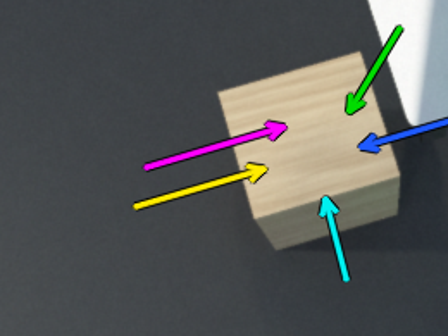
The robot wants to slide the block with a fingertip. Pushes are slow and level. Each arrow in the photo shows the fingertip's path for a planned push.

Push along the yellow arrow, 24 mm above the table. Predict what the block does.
It slides along with almost no turn.
